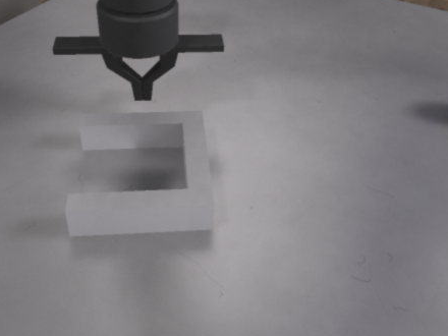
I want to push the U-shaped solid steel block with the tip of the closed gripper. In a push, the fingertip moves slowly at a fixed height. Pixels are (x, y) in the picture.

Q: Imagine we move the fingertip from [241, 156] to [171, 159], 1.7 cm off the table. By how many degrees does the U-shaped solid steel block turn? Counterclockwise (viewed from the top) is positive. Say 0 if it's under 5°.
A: 0
